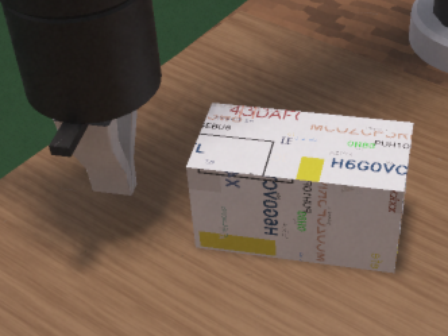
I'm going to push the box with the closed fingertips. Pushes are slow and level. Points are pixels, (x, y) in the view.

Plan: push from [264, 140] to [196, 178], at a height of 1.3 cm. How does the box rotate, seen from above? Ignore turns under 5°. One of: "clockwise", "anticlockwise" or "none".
anticlockwise
